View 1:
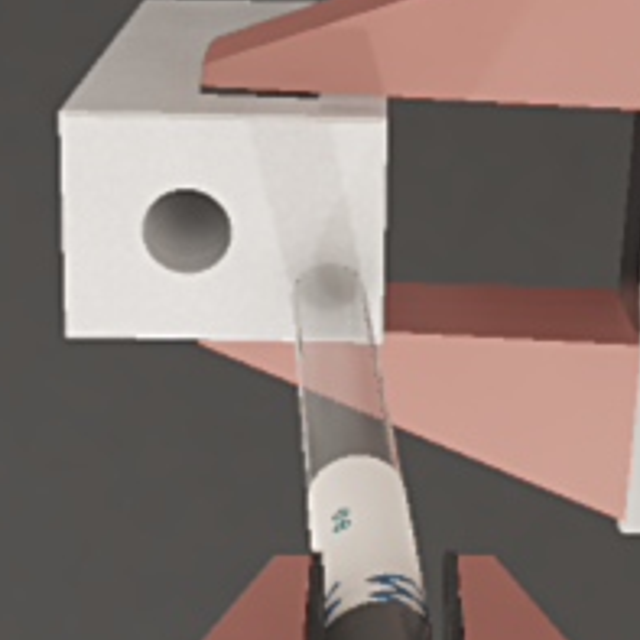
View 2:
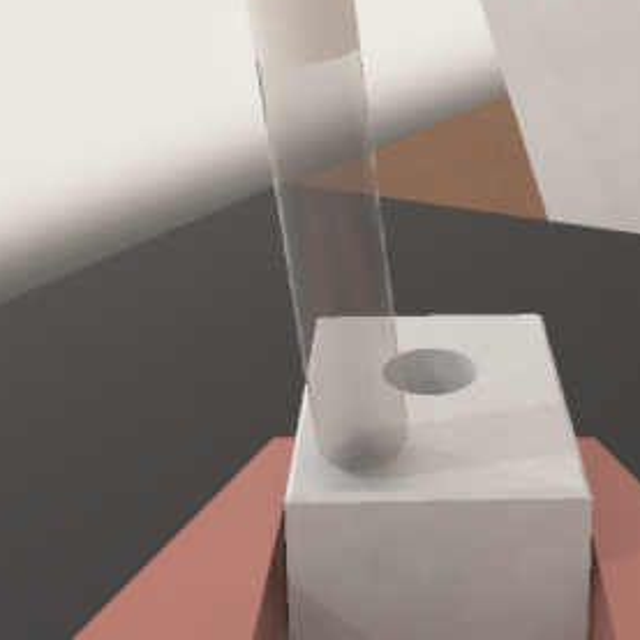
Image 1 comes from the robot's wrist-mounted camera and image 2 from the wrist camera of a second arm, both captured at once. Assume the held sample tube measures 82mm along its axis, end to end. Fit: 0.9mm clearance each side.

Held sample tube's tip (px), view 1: (328, 293)
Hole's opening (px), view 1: (186, 231)
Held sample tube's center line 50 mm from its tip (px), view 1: (365, 559)
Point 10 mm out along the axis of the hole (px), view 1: (175, 261)
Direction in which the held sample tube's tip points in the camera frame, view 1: [-0.09, -0.33, 0.94]
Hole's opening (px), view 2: (430, 370)
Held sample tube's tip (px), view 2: (363, 443)
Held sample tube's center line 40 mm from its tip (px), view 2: (308, 57)
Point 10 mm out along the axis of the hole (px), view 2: (430, 289)
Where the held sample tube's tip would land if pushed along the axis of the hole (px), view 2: (363, 456)
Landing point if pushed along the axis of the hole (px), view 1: (328, 289)
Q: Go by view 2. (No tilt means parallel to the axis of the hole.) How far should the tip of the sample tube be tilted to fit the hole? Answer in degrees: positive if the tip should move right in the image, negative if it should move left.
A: -6°
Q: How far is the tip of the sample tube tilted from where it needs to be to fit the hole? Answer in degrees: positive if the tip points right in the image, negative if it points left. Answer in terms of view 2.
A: +6°
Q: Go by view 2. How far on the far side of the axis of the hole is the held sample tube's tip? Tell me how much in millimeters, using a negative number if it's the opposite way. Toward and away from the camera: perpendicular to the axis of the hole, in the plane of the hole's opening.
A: -17
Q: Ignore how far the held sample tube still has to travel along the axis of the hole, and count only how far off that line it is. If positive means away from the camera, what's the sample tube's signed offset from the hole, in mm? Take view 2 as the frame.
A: -17 mm
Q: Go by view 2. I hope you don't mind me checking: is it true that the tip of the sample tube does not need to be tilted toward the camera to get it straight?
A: No
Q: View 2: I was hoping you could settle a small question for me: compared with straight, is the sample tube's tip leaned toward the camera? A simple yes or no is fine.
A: No
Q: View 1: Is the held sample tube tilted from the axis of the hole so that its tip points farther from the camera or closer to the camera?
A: Closer
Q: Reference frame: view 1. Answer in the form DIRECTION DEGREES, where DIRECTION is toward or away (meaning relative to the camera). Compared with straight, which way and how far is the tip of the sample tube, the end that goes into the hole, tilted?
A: toward 4
